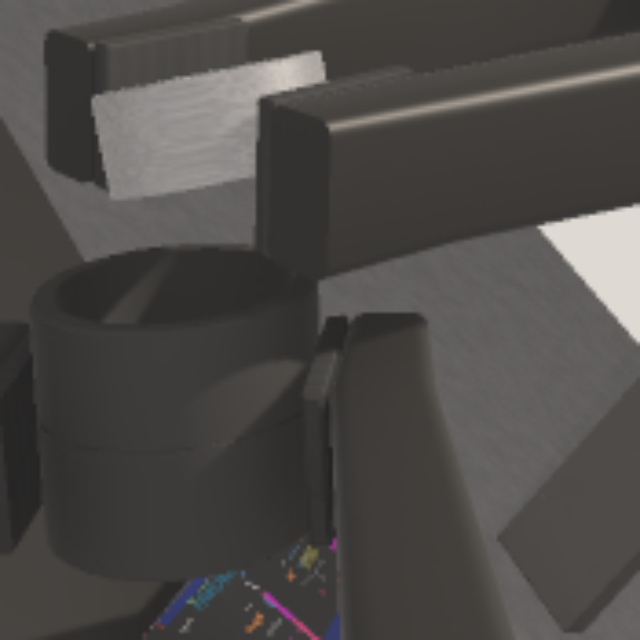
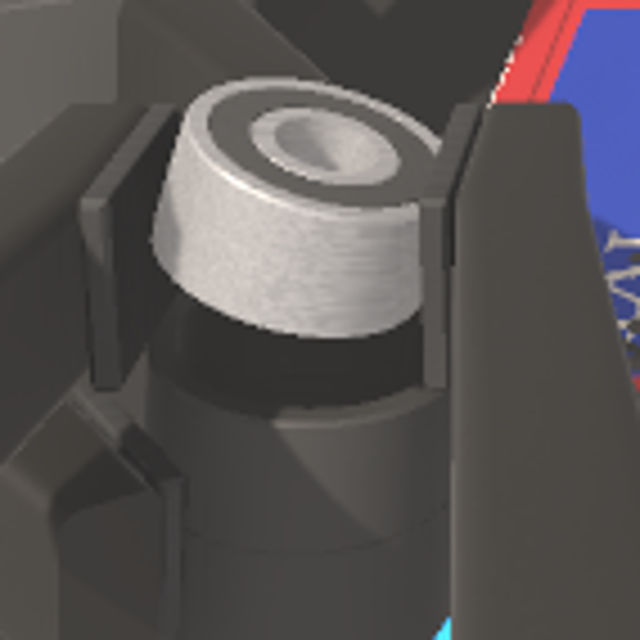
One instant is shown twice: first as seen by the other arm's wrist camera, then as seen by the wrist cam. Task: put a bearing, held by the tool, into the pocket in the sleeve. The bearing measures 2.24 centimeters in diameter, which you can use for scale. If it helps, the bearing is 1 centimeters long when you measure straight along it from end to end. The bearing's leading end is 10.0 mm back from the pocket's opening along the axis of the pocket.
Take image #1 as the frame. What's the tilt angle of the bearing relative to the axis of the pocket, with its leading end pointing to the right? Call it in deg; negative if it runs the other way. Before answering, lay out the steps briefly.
Leading end at (227, 172)
10 mm back along its center line: (207, 73)
If it were straight, that would be at (221, 73)
The difference has a component of 14.4 px to the left
At about 10.48 px/mm, that's 14.4 / 10.48 = 1.4 mm
Its tail end leans asin(1.4 / 10) = 8° that way, so its leading end points to the right
=> 8
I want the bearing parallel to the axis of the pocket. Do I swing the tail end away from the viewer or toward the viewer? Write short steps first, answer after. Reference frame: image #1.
If it were straight, the bearing would be seen about 76° from end-on
It's seen about 86° from end-on
Its tail end leans 86 - 76 = 10° away from the viewer, so its leading end points toward the viewer
=> toward
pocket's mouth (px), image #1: (176, 283)
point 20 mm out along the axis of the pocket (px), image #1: (164, 82)
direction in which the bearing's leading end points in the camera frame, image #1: [0.20, 0.98, 0.00]
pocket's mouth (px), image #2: (315, 334)
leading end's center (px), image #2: (291, 256)
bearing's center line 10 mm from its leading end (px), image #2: (326, 145)
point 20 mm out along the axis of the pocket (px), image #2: (330, 112)
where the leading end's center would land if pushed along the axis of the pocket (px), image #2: (283, 369)
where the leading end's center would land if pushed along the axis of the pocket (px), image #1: (232, 270)
